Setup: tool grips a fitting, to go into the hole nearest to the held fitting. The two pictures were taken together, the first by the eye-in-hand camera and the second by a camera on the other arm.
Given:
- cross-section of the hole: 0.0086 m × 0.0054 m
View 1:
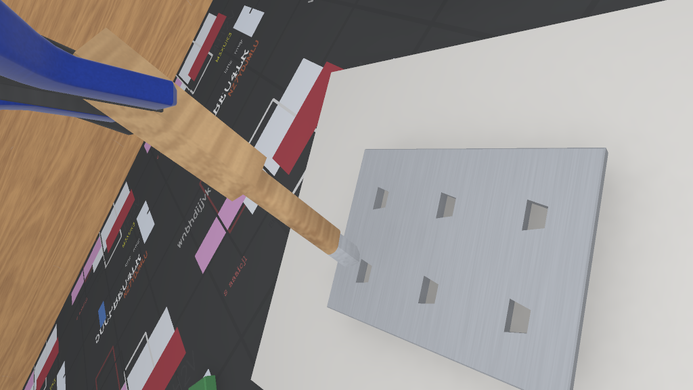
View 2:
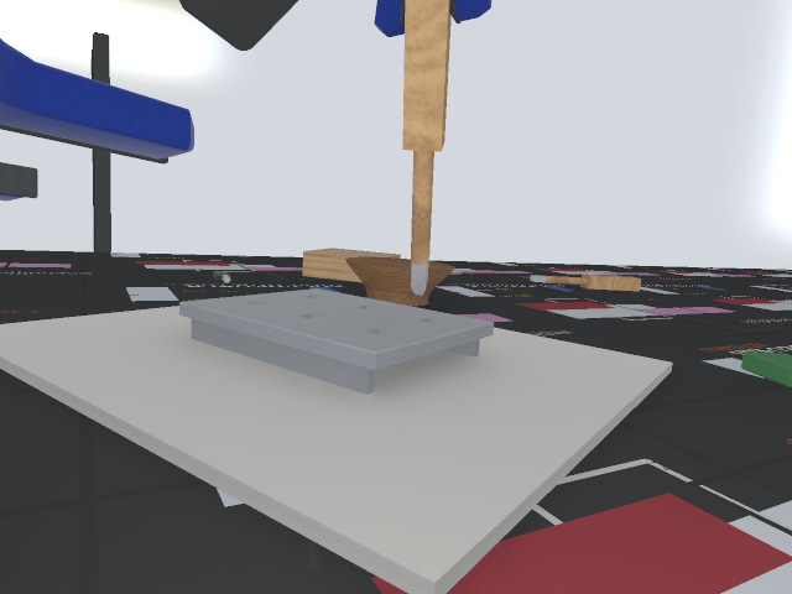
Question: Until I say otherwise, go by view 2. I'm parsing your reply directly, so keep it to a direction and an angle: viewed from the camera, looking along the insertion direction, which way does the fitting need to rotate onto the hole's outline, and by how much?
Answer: clockwise 28°

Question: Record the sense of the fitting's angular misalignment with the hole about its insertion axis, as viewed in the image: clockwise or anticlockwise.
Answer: anticlockwise

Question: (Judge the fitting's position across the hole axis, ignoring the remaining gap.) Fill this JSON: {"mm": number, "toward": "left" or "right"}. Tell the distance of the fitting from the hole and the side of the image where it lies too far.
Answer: {"mm": 4, "toward": "left"}

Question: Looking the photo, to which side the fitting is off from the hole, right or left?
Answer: Left

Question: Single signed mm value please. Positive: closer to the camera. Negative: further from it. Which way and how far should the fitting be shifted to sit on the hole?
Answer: -2

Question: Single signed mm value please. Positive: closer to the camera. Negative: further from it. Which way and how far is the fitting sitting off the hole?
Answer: 2

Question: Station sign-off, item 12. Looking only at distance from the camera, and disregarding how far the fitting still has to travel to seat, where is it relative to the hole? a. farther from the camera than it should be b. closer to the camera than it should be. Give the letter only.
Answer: b

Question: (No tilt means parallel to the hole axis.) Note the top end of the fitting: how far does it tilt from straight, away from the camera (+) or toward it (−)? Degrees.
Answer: -21°

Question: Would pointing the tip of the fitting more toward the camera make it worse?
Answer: No

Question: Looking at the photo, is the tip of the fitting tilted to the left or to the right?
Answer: To the right.

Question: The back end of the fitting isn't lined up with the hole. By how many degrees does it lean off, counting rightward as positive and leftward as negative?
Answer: -2°

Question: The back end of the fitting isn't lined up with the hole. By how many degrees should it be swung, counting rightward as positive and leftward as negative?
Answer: +2°
